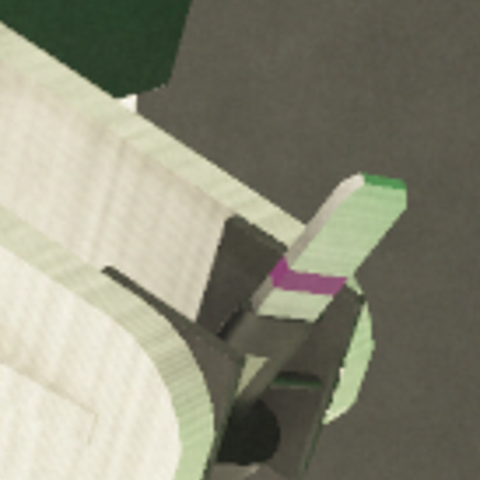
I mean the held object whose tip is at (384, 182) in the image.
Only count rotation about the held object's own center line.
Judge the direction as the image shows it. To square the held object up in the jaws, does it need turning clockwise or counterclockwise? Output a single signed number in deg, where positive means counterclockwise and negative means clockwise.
30
